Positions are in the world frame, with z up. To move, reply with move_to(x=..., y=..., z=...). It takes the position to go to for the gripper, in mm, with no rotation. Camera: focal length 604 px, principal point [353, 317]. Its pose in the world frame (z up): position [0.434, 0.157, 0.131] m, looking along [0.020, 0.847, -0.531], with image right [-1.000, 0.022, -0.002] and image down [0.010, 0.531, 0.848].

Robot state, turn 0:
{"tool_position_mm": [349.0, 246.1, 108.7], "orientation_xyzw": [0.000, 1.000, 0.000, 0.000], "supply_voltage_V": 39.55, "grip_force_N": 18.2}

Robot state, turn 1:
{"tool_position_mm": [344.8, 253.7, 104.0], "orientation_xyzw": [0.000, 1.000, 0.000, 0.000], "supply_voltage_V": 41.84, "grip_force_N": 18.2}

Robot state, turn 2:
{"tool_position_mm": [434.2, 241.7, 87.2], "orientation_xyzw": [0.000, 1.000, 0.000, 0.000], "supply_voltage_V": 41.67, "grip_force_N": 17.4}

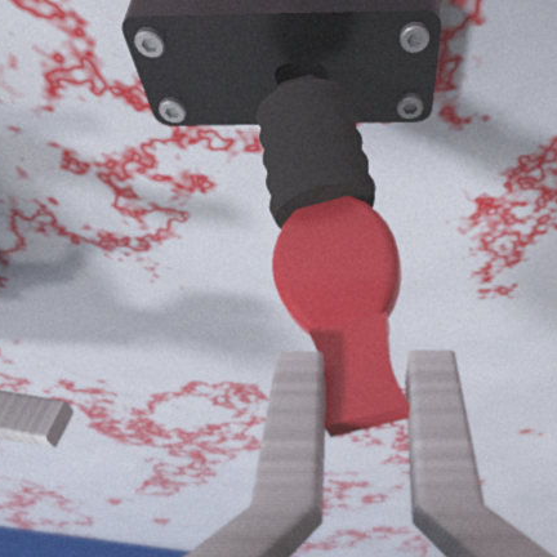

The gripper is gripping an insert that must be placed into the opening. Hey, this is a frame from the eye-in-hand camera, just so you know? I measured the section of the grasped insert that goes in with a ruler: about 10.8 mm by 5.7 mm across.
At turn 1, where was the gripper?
[344.8, 253.7, 104.0]
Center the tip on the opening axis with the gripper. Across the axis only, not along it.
move_to(x=434.2, y=243.5, z=87.2)
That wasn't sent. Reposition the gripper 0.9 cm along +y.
move_to(x=434.2, y=250.7, z=87.2)
